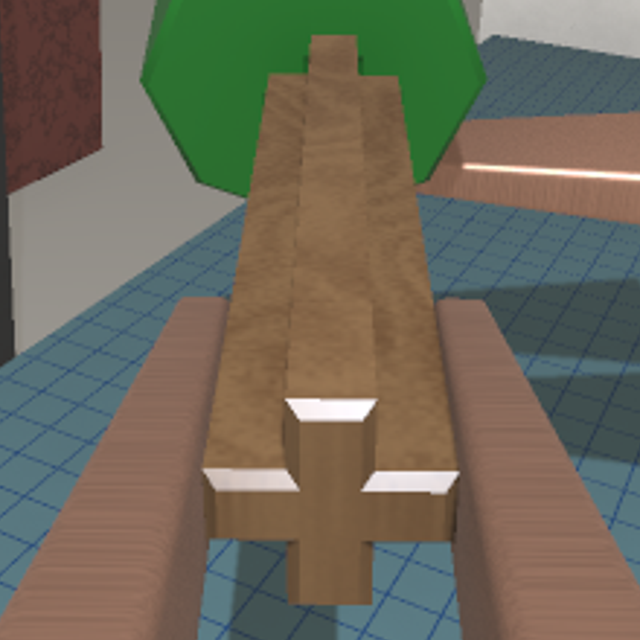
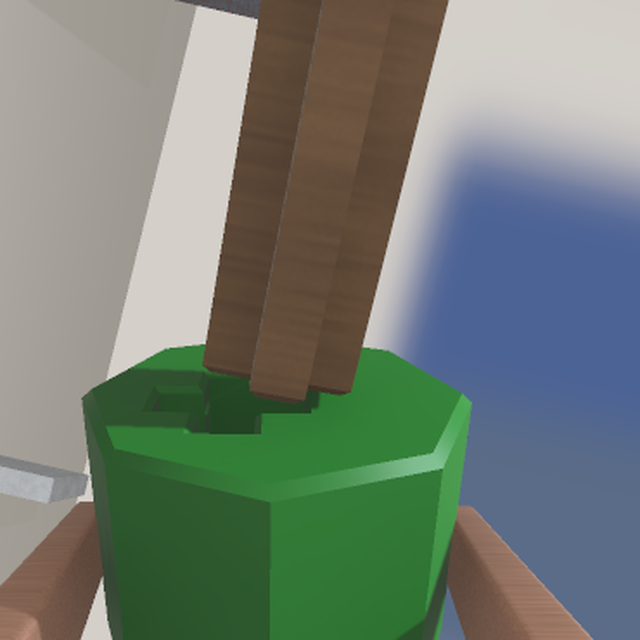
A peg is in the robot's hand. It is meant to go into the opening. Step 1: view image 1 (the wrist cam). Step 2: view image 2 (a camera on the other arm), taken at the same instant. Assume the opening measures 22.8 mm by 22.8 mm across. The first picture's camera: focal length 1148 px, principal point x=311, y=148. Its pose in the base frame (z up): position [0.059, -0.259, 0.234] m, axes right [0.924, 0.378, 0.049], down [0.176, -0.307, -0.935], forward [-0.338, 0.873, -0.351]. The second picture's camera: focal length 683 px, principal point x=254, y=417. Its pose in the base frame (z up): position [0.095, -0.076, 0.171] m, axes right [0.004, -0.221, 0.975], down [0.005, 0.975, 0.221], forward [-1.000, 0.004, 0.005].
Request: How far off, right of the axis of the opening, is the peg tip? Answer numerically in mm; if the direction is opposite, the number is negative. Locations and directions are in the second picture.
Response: 7

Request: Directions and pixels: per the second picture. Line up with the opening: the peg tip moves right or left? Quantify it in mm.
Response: left, 7 mm

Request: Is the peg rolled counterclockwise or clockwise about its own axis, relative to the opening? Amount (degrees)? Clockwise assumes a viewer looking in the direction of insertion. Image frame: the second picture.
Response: counterclockwise, 1 deg

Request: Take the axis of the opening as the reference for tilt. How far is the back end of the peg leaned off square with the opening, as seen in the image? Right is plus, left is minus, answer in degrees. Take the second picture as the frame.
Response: 11°

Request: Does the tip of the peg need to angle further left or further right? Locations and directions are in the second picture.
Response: Further right

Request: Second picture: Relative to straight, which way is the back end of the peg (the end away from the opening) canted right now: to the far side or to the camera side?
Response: Far side

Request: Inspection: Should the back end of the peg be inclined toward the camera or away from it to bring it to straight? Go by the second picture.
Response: The back end should be inclined 2° toward the camera.
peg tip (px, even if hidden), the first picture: x=333, y=93
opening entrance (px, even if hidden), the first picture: x=332, y=118
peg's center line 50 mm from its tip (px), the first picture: x=332, y=219
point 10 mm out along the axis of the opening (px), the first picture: x=334, y=148
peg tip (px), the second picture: x=275, y=378
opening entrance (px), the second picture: x=228, y=398
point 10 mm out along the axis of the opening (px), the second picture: x=227, y=335
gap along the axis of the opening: 3 mm
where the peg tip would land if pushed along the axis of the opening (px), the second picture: x=275, y=399
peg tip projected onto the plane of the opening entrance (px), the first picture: x=332, y=83

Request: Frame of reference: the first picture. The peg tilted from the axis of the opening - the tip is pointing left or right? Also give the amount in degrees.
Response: right, 2 deg
